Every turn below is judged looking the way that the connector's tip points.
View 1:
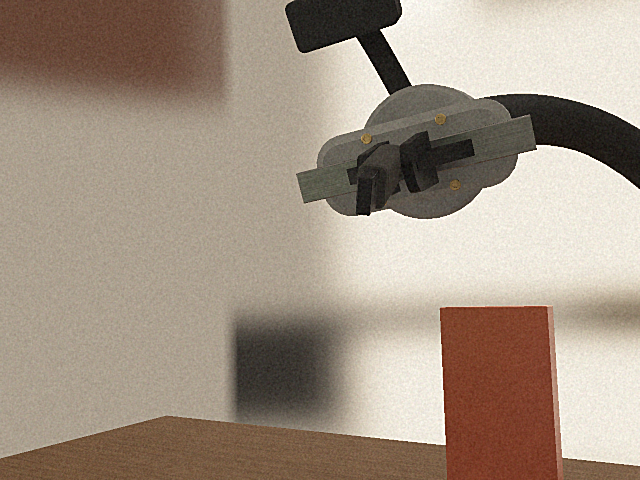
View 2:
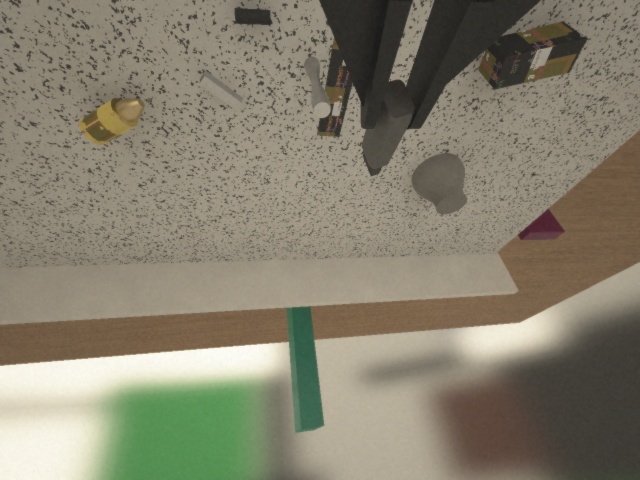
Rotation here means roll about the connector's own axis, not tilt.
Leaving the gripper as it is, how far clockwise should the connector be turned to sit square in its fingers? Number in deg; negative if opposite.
20
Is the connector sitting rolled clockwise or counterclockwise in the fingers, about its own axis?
Counterclockwise
